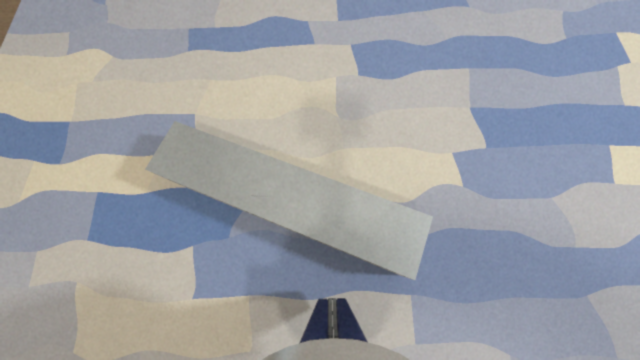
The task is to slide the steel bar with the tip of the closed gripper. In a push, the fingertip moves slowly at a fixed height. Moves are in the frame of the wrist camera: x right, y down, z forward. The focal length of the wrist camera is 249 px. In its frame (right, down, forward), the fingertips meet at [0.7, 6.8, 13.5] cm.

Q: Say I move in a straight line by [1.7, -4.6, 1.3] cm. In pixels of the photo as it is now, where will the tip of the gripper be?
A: [359, 218]

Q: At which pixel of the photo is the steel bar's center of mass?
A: [285, 196]

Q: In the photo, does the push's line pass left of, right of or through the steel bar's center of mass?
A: Right of it

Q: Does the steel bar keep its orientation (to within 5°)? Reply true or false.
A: false
